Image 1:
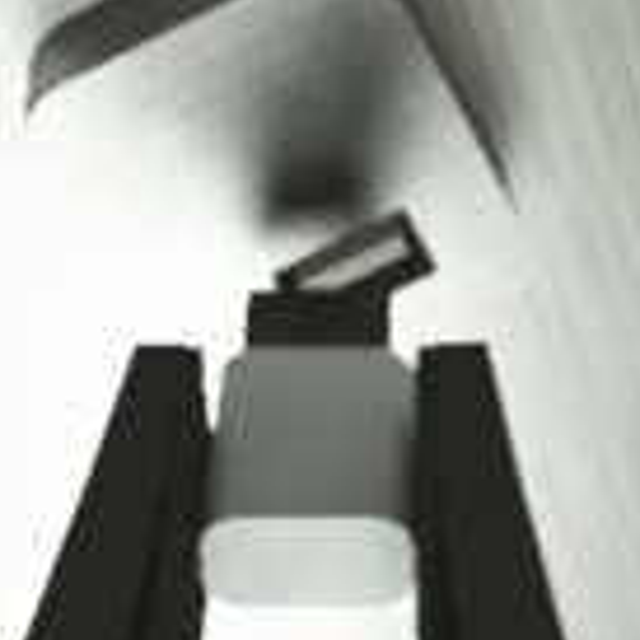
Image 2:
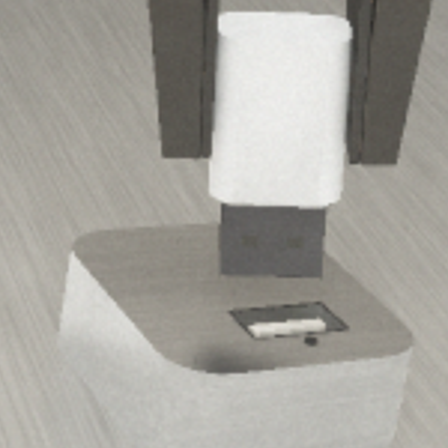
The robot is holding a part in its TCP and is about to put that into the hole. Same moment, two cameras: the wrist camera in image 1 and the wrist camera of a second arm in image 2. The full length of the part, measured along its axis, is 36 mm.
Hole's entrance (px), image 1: [354, 272]
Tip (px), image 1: [320, 316]
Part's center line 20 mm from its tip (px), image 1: [313, 446]
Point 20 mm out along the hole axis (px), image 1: [375, 383]
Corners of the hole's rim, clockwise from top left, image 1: [273, 276], [402, 213], [434, 269], [307, 330]
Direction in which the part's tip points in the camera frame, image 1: [0.00, -0.61, 0.79]
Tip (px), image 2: [269, 265]
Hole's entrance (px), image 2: [288, 320]
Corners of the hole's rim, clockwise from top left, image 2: [231, 312], [320, 304], [345, 328], [255, 337]
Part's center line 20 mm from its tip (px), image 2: [278, 134]
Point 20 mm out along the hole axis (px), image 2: [313, 190]
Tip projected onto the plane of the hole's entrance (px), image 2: [260, 316]
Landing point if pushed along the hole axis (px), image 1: [313, 273]
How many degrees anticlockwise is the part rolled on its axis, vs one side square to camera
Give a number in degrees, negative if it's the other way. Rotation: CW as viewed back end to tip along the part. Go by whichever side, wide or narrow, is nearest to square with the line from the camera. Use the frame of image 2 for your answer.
3.1
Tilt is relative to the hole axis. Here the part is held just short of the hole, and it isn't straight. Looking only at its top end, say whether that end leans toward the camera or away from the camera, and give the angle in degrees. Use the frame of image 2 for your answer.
Toward the camera, 4.2°
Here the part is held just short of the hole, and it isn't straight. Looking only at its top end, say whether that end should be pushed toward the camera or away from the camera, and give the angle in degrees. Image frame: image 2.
Away from the camera, 4.2°
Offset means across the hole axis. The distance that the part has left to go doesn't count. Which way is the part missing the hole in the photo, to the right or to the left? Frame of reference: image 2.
It's missing it to the left.
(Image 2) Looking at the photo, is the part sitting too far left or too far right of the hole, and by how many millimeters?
Too far left, 4.1 mm
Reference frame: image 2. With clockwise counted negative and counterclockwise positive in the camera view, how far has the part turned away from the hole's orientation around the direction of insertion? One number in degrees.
-25.7°
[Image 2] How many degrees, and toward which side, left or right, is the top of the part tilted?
6.1 degrees, left
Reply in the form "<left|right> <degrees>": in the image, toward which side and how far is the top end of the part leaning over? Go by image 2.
left 6.1
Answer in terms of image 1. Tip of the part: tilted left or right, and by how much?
Right by 6.9°
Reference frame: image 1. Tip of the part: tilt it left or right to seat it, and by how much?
Left by 6.9°
